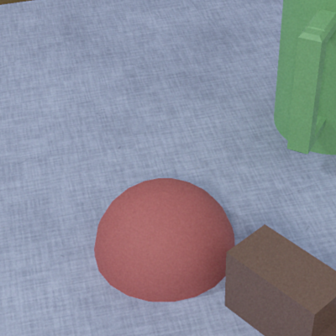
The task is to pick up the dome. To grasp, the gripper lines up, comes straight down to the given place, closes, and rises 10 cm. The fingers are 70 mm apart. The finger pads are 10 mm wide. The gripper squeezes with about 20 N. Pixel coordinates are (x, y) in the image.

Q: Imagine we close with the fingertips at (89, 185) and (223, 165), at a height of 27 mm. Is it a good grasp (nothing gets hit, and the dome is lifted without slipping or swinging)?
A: No
